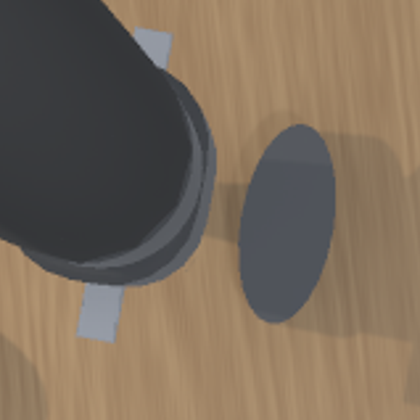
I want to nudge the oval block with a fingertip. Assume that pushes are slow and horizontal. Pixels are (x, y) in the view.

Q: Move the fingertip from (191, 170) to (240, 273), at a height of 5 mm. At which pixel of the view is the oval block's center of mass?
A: (287, 224)

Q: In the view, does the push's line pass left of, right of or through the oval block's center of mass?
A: Left of it

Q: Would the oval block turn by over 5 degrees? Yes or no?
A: Yes
